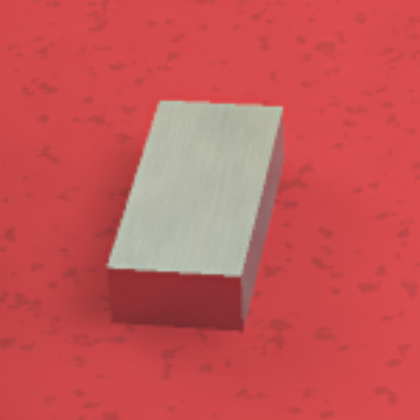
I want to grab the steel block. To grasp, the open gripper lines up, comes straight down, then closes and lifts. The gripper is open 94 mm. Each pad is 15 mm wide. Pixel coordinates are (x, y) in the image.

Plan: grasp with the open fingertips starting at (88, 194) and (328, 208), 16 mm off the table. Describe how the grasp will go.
It's held firmly, and lifts cleanly.
